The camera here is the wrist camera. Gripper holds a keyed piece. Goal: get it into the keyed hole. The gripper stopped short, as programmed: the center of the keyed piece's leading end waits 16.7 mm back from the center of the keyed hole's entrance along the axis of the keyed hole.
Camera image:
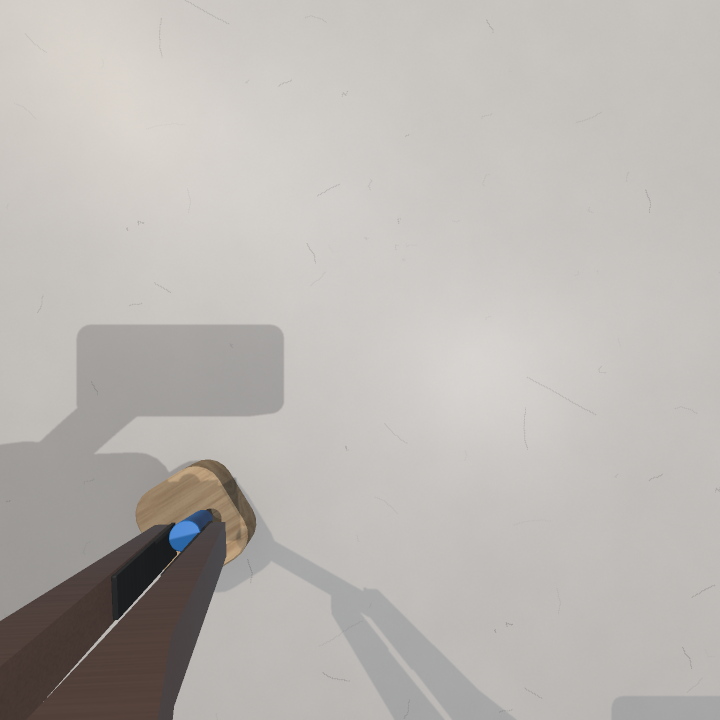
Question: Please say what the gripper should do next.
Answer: Swing the keyed piece's rear end 15° left and 14° toward the bottom of the picture, pivoting on its leading end. Move the keyed piece 2.7 mm left and 5.2 mm toward the bottom of the picture. Then push it straight in.
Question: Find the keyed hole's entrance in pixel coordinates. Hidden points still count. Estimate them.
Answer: (211, 519)
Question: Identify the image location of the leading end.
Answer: (201, 520)
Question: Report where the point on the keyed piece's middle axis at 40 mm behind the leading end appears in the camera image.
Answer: (188, 533)
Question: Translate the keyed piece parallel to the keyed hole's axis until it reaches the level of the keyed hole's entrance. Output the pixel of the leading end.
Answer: (218, 505)
